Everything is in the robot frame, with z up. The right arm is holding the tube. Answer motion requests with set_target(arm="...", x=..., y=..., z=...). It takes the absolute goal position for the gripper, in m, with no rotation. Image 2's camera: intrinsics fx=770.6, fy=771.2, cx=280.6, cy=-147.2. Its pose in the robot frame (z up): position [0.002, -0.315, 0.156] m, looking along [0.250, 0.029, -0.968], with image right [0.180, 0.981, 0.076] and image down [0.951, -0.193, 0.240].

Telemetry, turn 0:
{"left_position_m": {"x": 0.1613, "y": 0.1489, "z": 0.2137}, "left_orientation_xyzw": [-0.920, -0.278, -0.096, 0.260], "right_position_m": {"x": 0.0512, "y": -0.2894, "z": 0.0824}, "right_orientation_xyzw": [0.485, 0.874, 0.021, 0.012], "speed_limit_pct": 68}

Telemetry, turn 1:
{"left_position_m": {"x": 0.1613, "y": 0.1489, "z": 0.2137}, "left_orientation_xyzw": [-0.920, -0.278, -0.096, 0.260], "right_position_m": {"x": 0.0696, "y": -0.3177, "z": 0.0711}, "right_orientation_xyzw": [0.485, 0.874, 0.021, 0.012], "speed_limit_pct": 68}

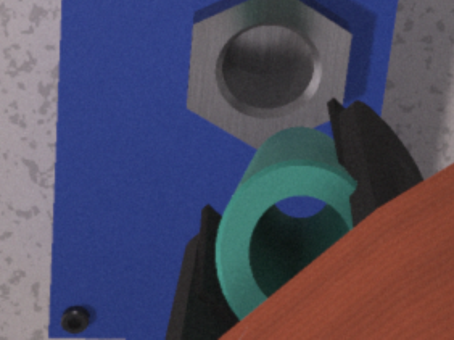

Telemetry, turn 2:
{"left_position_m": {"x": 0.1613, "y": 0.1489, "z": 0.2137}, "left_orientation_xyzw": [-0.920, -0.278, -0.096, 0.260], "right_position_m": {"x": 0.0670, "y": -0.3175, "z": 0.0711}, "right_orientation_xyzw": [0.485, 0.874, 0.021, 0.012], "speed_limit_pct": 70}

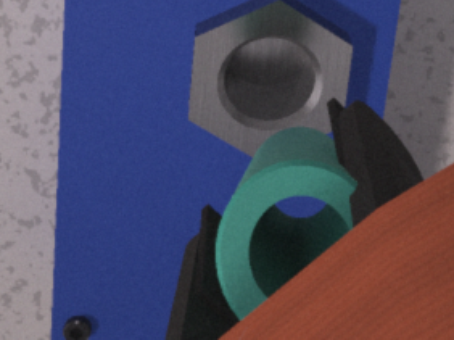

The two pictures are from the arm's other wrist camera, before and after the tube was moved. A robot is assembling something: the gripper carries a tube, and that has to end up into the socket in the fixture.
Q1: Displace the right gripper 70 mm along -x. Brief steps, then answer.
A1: Now at {"x": 0.0670, "y": -0.3175, "z": 0.0711}
Move by {"x": -0.0700, "y": 0.0000, "z": 0.0000}
x: 0.0670 - 0.0700 = -0.0030
y: -0.3175 + 0.0000 = -0.3175
z: 0.0711 + 0.0000 = 0.0711
So: set_target(arm="right", x=-0.0030, y=-0.3175, z=0.0711)

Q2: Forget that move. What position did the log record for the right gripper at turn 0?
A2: {"x": 0.0512, "y": -0.2894, "z": 0.0824}
